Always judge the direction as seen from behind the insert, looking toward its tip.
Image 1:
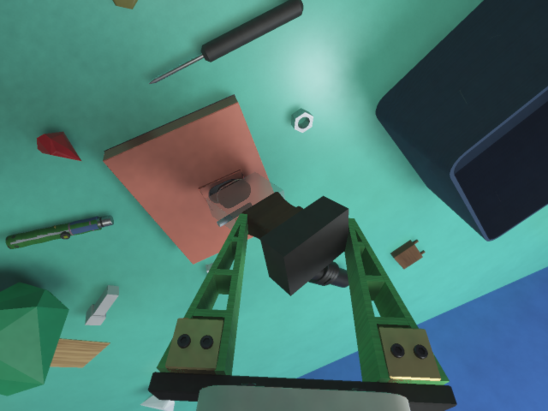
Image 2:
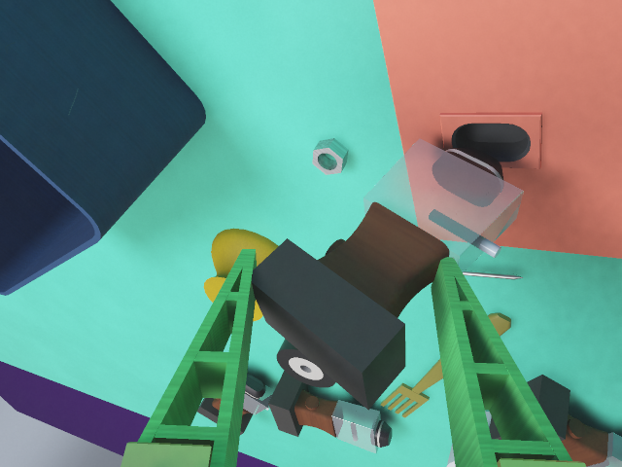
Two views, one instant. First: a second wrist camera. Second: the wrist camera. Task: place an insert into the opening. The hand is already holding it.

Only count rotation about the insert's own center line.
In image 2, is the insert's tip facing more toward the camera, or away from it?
away
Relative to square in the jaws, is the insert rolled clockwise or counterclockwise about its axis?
counterclockwise
